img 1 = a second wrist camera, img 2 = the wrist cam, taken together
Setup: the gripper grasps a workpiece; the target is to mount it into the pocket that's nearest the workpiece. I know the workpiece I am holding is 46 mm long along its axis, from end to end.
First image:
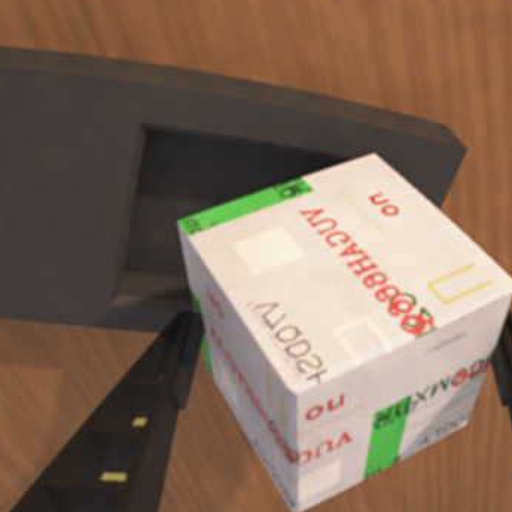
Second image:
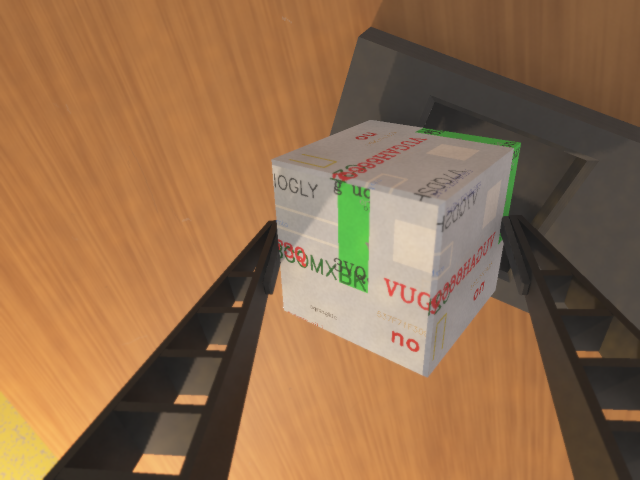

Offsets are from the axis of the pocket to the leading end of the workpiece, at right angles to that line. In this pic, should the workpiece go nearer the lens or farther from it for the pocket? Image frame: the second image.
Farther
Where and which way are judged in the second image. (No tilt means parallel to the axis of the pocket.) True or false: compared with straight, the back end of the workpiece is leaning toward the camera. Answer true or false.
true
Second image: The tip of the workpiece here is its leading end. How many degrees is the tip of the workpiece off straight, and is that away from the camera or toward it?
4°, away from the camera
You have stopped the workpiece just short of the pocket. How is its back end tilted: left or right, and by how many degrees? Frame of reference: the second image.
Left, 19°
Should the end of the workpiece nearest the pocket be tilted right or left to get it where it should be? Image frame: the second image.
left
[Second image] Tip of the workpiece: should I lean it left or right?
Left.
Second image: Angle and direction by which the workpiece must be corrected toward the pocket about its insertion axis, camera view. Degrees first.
20° clockwise
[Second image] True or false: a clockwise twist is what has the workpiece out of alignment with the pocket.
False
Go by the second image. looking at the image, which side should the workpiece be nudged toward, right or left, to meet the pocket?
right
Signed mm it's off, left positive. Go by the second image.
11.2 mm
